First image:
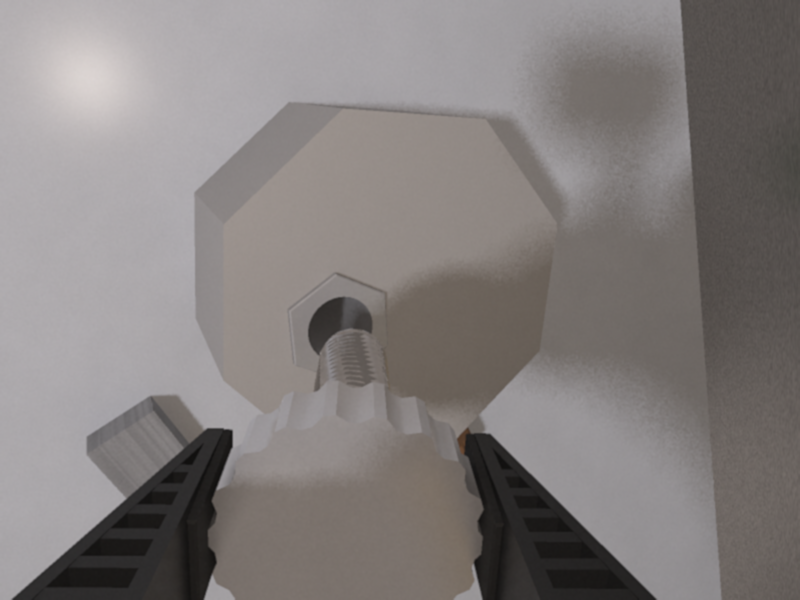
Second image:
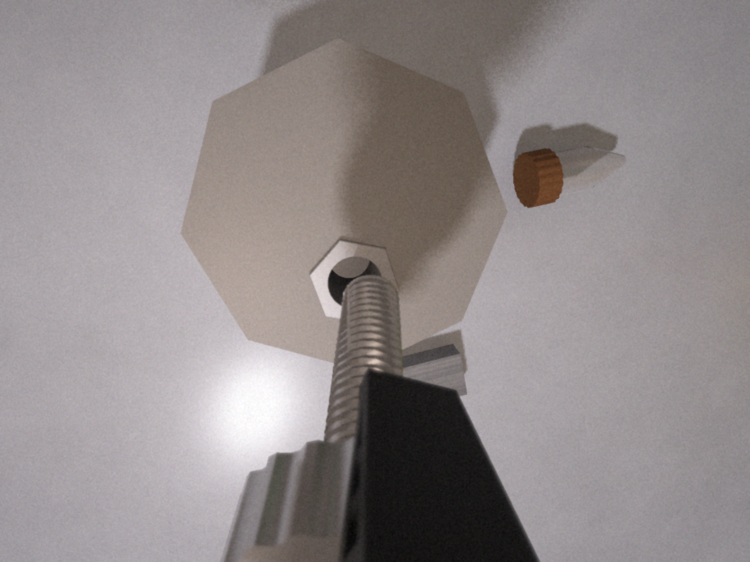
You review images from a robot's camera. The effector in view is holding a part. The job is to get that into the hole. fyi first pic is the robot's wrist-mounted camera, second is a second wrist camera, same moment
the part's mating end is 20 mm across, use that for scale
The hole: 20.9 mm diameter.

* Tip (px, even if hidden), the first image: [353, 359]
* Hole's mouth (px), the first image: [340, 329]
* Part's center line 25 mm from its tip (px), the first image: [352, 395]
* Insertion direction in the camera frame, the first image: [-0.40, -0.29, 0.87]
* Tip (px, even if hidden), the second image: [371, 296]
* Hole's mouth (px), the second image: [355, 283]
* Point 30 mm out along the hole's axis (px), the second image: [361, 308]
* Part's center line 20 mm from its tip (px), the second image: [369, 335]
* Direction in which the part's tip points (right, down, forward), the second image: [0.02, -0.56, 0.83]
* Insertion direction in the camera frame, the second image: [-0.11, -0.25, 0.96]
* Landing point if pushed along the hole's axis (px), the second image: [367, 287]
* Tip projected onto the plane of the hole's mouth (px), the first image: [339, 345]
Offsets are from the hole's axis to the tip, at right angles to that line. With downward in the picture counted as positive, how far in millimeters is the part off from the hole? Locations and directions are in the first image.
+5.2 mm
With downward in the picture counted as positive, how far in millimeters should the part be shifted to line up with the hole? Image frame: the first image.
-5.2 mm
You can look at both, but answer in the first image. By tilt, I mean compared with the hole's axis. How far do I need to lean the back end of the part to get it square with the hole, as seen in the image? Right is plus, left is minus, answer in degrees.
20°
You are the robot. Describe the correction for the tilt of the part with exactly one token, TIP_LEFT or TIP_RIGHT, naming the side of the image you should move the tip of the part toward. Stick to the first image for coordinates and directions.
TIP_LEFT
